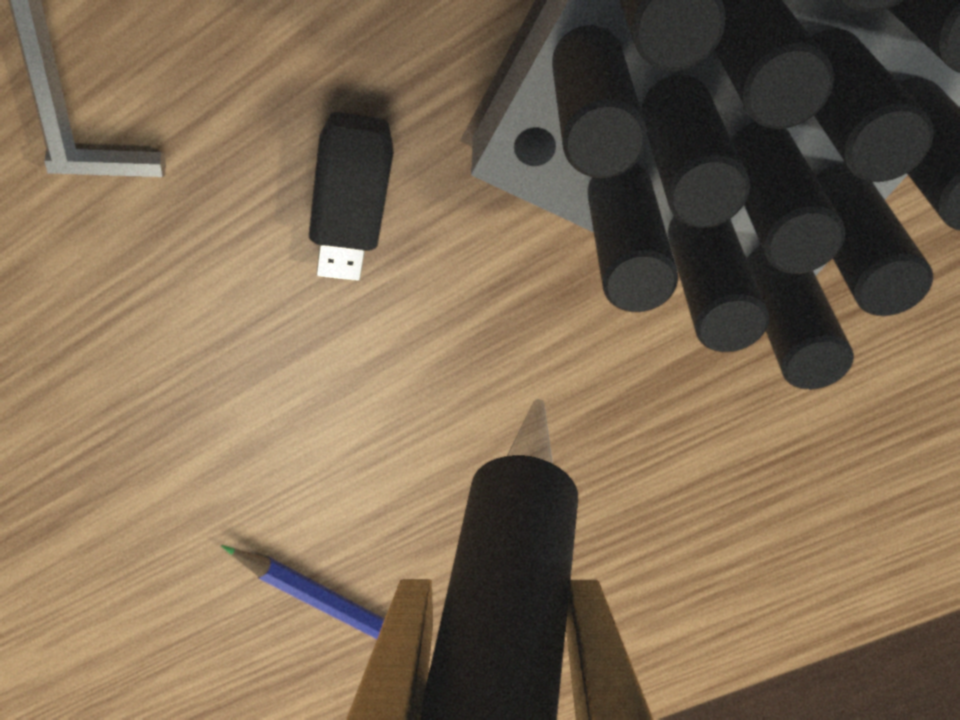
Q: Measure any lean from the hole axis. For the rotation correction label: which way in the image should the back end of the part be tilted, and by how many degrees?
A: Right, 8.3°
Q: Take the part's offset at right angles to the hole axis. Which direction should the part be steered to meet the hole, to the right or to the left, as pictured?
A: It should be steered to the right.
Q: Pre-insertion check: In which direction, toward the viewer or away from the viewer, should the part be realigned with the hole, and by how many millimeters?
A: Toward the viewer, 2.6 mm
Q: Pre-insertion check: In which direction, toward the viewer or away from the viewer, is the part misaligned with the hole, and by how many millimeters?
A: Away from the viewer, 2.6 mm
